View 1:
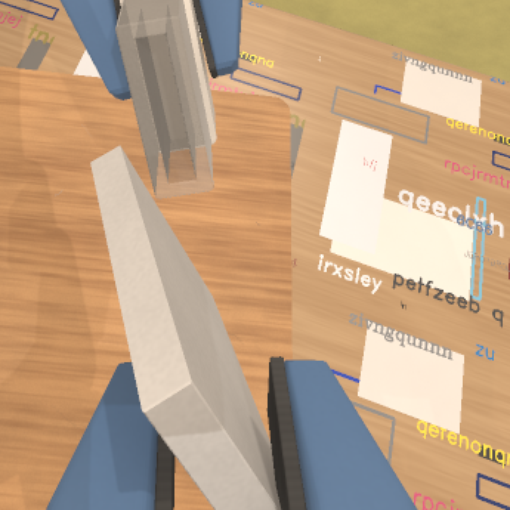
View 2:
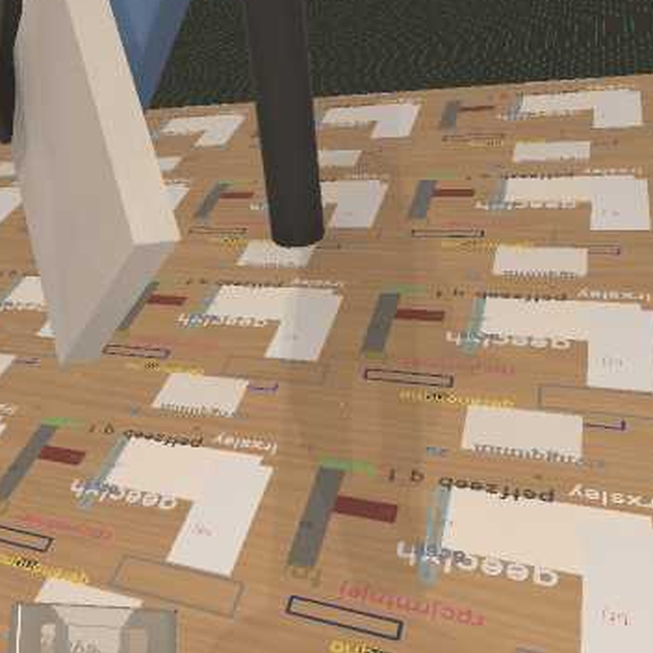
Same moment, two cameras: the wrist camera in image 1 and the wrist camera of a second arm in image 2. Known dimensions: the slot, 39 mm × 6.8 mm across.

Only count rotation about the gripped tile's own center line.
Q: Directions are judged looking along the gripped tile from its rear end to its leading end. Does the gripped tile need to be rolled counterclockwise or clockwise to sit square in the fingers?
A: Clockwise
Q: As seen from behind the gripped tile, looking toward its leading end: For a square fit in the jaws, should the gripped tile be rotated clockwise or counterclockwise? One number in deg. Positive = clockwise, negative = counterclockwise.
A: 26
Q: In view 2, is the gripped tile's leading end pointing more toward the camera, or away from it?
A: Toward
